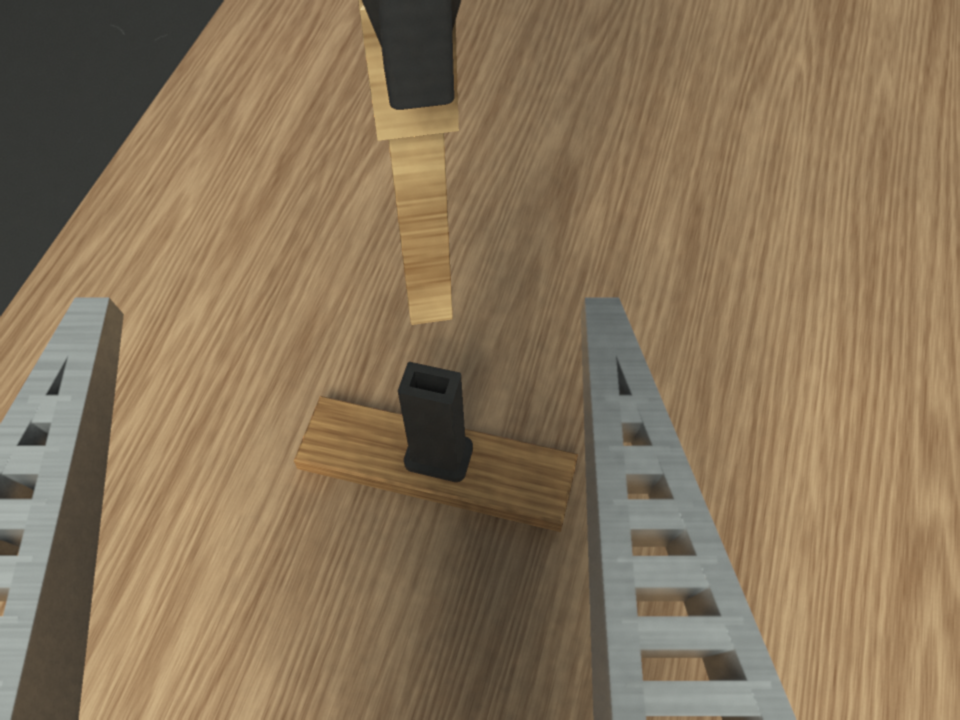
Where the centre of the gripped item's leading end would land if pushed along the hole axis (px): (439, 389)
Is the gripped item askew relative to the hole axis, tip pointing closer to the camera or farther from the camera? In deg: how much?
Farther, 1 degree
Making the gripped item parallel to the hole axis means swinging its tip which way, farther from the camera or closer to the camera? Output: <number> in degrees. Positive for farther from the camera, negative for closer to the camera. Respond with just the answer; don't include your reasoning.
-1
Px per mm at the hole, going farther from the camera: 3.5
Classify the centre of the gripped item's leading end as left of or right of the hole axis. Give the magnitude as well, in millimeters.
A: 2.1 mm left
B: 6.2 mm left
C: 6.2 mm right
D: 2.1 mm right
D
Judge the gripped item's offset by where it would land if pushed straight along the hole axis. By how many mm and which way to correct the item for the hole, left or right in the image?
2.1 mm left
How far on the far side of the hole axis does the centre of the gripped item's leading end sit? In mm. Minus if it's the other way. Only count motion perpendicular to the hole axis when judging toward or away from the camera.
-2.4
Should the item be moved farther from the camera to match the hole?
Yes
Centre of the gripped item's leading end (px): (430, 313)
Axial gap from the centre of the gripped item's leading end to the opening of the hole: 32.6 mm
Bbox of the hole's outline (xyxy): [408, 370, 450, 394]
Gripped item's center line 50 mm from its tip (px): (416, 144)
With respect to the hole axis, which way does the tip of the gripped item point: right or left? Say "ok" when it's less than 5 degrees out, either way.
ok
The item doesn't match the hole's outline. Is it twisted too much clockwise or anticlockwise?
anticlockwise
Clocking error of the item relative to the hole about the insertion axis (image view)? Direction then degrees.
CCW 24 deg
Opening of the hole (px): (429, 382)
